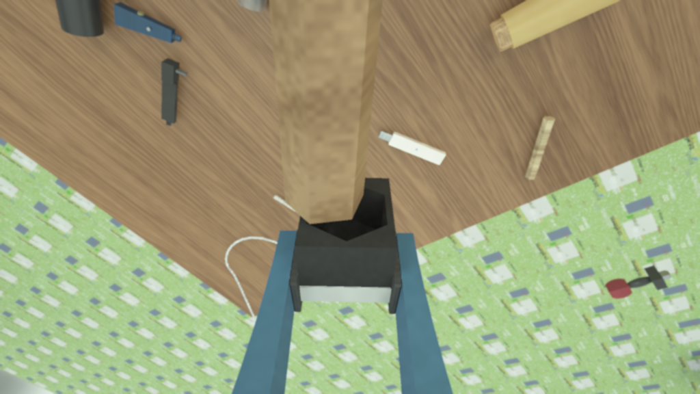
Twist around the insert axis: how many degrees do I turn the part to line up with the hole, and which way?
17°, counterclockwise
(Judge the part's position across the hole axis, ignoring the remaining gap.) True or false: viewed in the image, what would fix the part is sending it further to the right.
True
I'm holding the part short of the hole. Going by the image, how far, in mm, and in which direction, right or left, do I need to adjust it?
6.1 mm, right
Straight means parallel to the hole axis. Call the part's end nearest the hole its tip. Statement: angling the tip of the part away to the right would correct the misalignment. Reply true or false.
true
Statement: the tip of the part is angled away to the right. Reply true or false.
false
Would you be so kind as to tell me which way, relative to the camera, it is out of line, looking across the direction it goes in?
Away from the camera
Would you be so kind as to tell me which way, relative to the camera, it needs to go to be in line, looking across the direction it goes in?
Toward the camera
